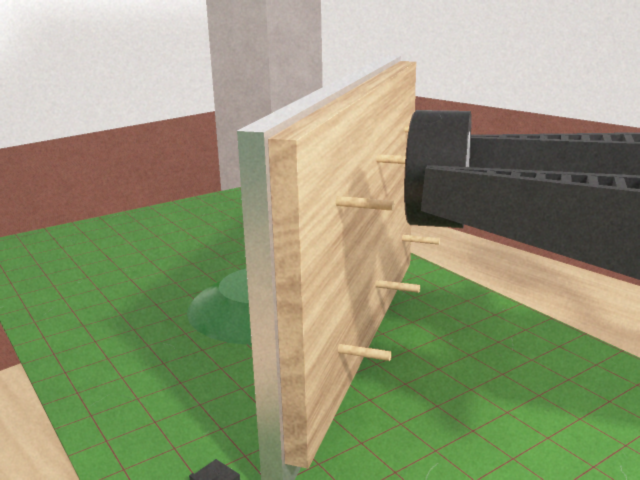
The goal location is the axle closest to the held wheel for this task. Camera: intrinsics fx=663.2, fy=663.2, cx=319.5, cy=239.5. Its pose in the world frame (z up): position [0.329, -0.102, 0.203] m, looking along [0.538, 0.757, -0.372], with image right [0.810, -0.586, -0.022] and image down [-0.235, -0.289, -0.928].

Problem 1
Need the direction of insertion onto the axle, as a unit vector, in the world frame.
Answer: [-0.58, 0.81, 0.00]

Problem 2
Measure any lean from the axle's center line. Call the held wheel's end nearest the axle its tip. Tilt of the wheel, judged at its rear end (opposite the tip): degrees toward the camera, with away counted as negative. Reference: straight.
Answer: -3°

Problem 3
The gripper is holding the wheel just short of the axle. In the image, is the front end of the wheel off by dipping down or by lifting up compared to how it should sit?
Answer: down

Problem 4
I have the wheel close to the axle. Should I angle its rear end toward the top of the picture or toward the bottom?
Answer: Bottom

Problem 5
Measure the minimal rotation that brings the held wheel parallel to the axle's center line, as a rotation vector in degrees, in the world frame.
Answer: [0, 0, -4]

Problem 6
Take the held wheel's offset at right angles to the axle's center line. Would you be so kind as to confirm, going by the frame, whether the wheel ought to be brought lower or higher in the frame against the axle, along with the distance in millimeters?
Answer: Lower, 15.3 mm

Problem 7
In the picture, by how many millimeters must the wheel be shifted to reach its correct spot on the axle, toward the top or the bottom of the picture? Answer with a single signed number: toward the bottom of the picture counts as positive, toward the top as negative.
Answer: +15.3 mm
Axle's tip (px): (393,205)
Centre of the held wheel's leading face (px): (411,168)
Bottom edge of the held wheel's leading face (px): (408,224)
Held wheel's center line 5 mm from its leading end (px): (424,168)
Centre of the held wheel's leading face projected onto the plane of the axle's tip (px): (395,167)
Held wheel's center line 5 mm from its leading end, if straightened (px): (424,168)
